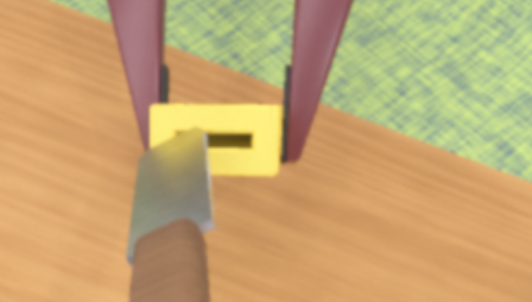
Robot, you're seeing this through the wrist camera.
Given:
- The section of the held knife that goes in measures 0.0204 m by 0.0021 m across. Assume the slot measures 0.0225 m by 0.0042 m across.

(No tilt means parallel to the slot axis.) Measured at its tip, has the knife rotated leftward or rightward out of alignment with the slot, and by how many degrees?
Leftward, 8.3°
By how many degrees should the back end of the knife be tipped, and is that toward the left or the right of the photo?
8.3°, toward the left.
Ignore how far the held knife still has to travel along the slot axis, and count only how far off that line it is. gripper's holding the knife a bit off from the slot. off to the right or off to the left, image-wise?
to the left
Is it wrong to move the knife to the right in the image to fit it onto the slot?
No
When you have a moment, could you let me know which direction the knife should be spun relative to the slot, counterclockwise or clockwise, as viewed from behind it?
Clockwise
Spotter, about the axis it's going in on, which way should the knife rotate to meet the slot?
Clockwise
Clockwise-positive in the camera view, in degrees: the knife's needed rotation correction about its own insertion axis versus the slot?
25.1°
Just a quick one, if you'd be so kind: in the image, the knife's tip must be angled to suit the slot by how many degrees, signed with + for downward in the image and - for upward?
+14.1°
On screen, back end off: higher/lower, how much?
Lower, 14.1°
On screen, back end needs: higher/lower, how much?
Higher, 14.1°
